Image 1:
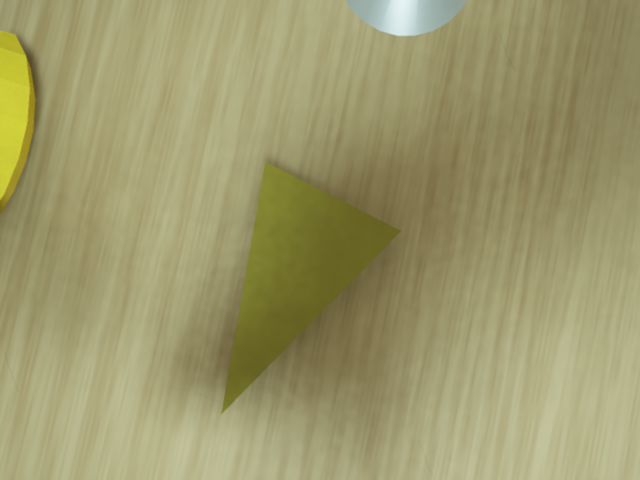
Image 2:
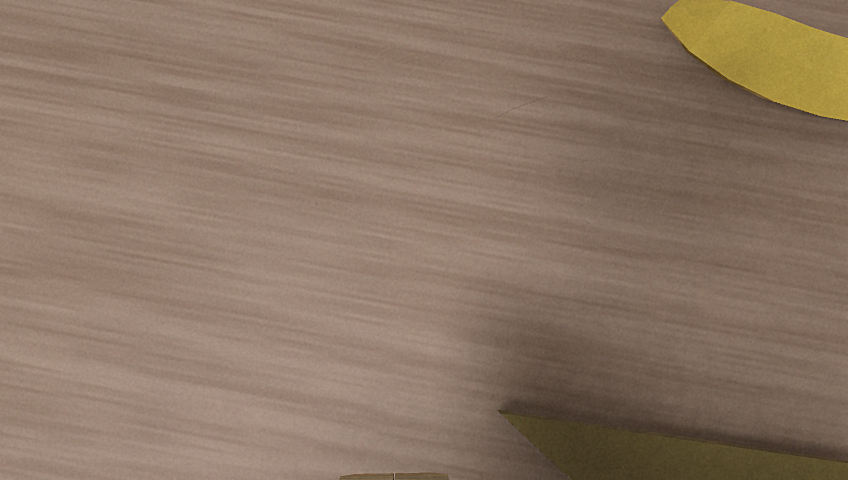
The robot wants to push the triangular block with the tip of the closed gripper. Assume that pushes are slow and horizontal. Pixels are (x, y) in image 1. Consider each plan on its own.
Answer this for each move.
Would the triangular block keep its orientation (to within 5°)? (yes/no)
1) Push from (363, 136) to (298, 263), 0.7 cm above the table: yes
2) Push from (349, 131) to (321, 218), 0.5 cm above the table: yes
